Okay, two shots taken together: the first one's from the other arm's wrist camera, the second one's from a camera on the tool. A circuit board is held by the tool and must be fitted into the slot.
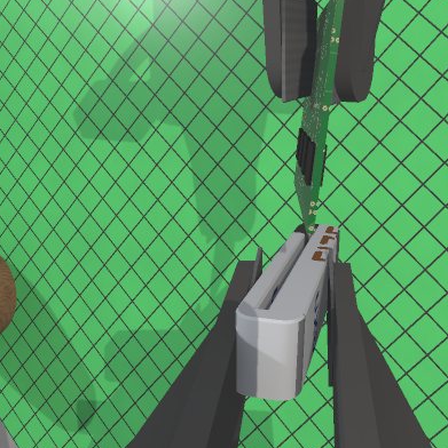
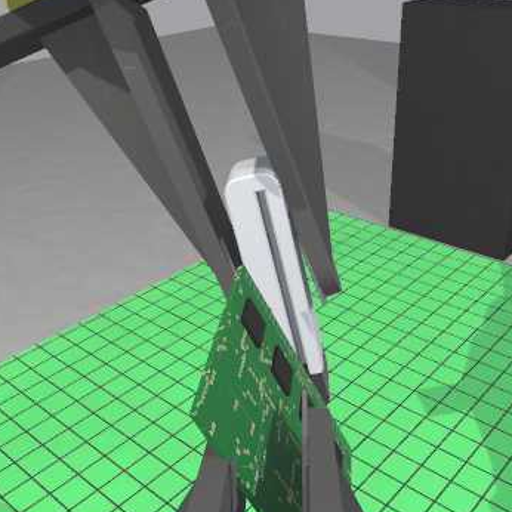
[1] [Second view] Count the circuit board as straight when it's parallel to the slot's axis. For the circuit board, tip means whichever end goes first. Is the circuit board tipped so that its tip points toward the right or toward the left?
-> Its tip points toward the right.
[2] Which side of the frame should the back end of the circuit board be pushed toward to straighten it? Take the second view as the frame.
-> Right
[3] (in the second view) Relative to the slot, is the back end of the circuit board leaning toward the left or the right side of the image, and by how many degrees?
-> Toward the left side, 4 degrees
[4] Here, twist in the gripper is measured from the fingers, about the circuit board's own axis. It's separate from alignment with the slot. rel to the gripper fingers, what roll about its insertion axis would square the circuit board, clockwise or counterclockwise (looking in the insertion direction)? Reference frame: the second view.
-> clockwise
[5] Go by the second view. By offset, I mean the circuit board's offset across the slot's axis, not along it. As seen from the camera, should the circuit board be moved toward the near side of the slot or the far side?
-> near
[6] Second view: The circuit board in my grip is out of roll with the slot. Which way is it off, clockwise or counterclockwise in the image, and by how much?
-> Counterclockwise, by 14°.
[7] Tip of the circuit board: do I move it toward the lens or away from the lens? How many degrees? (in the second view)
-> Away from the lens, 3°
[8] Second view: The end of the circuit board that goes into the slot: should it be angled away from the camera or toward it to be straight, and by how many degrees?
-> Away from the camera, 3°
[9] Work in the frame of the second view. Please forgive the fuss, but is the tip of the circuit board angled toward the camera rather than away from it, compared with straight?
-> Yes
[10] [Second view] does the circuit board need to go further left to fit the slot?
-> yes
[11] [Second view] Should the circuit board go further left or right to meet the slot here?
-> left
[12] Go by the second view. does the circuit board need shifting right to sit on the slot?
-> no
